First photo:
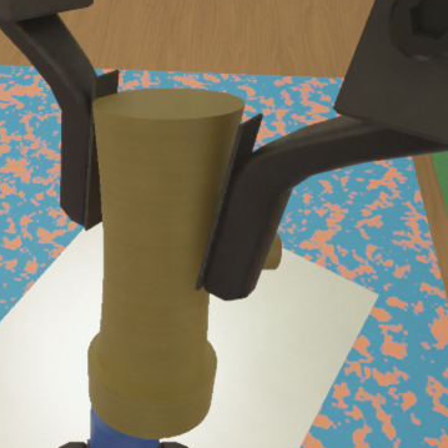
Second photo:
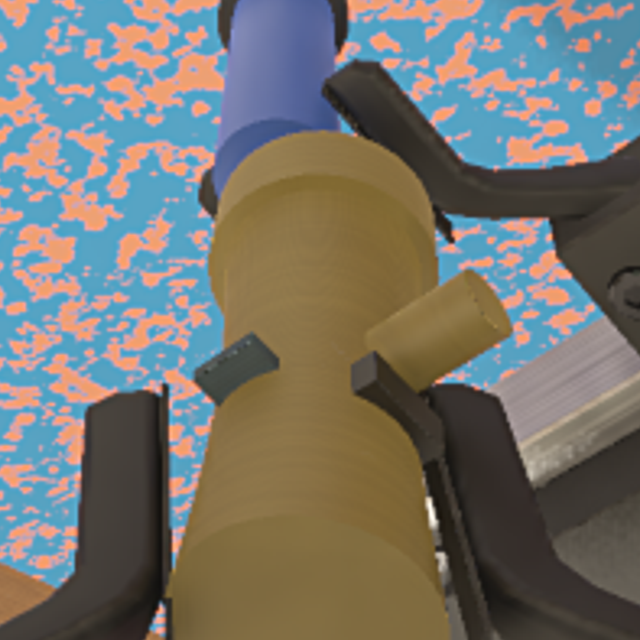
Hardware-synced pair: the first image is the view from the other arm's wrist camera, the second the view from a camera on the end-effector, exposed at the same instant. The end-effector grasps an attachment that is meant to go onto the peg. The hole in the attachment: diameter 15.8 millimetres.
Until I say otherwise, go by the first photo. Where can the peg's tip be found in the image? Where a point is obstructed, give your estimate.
(126, 409)
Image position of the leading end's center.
(148, 392)
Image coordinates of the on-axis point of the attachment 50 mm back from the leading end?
(166, 115)
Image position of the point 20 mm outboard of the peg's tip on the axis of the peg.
(132, 334)
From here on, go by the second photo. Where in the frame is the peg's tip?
(277, 177)
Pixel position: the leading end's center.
(324, 225)
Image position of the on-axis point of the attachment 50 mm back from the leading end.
(305, 606)
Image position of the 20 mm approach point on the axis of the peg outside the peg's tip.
(274, 278)
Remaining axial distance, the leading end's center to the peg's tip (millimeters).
9 mm
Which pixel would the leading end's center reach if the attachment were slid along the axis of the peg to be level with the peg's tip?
(322, 182)
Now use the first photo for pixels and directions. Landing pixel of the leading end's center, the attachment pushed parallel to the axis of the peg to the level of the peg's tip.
(145, 424)
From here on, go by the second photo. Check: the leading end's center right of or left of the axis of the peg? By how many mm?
right, 5 mm
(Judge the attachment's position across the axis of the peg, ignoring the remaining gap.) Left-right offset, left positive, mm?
-5 mm
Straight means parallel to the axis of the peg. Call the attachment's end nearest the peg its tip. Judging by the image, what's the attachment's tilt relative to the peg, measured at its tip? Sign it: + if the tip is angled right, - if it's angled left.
3°
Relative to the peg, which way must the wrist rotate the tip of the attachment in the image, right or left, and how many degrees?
Left, 3 degrees
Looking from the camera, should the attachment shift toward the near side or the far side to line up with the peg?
Near side
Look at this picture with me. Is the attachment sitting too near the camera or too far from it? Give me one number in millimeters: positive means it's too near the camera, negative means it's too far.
-1 mm
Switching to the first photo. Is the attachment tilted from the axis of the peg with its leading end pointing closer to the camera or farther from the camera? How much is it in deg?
closer, 1°
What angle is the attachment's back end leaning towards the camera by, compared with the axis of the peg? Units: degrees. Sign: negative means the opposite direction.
-1
